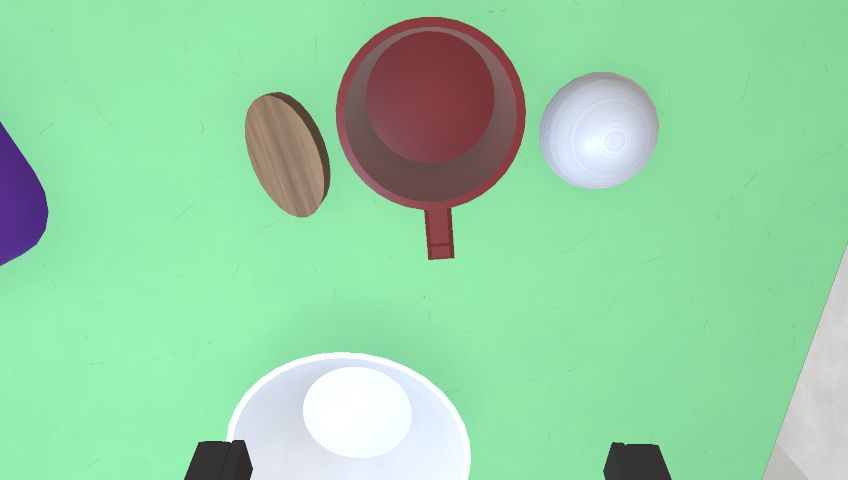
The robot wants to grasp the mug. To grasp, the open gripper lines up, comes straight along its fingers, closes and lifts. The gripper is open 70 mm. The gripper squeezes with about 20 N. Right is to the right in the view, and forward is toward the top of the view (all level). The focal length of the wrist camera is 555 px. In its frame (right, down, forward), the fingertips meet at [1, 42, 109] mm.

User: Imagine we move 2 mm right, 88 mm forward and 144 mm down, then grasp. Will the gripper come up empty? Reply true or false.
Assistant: true

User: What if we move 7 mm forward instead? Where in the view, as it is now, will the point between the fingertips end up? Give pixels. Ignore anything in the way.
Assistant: [427, 426]

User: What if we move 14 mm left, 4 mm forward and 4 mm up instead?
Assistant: [351, 451]

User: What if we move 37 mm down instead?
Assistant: [428, 355]

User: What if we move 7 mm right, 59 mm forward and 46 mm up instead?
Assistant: [507, 260]
